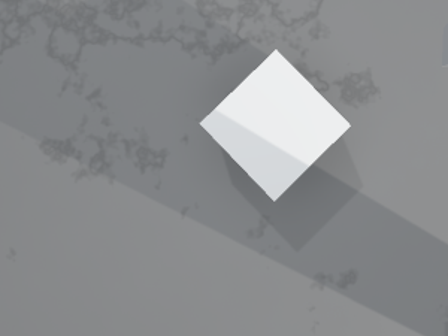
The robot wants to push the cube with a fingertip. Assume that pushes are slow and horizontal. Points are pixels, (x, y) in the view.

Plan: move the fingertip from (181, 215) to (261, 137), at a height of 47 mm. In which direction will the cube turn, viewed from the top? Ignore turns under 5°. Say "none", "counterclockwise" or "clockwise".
none
